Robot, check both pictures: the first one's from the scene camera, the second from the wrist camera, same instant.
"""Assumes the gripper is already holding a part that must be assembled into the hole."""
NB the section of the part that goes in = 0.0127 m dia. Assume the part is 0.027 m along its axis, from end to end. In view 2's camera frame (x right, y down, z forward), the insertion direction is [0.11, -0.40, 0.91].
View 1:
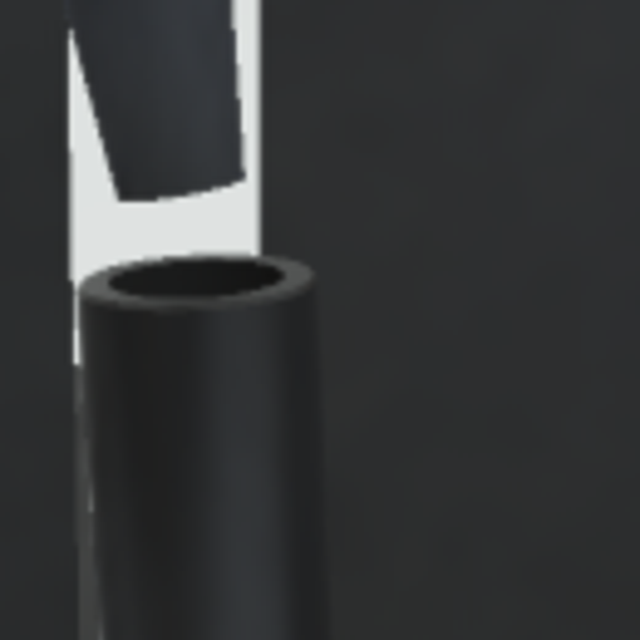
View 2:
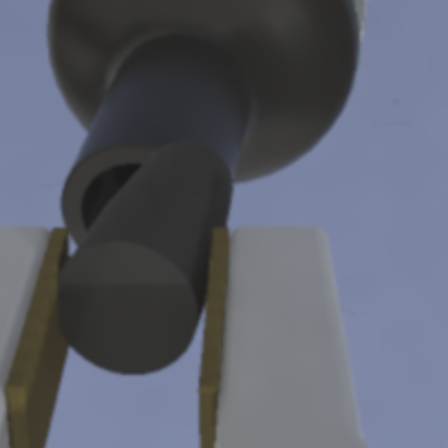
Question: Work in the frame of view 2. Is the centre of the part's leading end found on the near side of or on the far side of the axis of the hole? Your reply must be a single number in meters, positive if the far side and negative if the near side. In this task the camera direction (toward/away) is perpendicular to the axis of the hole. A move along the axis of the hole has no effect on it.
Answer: -0.0092
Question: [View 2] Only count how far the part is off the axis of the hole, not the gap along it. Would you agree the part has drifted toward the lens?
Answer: Yes
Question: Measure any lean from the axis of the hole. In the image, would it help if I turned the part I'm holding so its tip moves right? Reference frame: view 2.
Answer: No
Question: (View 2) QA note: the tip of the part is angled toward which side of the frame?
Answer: Right
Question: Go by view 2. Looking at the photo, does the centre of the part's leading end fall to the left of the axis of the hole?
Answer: no
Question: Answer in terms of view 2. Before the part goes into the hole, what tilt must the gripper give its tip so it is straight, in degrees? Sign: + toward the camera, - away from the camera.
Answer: +6°
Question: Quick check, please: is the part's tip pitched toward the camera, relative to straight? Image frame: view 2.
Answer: No
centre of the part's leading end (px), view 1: x=181, y=188
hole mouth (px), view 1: x=196, y=278
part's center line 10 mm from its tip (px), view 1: x=158, y=56
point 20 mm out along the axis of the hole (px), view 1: x=181, y=7
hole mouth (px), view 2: x=139, y=214
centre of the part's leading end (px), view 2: x=187, y=184
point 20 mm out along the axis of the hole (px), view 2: x=99, y=323
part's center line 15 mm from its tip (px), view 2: x=155, y=248
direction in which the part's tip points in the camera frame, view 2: [0.14, -0.28, 0.95]
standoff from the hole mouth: 0.0049 m
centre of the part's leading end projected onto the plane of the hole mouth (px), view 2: x=195, y=161
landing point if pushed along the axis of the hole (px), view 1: x=184, y=251
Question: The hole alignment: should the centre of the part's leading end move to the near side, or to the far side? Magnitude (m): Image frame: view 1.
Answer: 0.0099 m to the near side
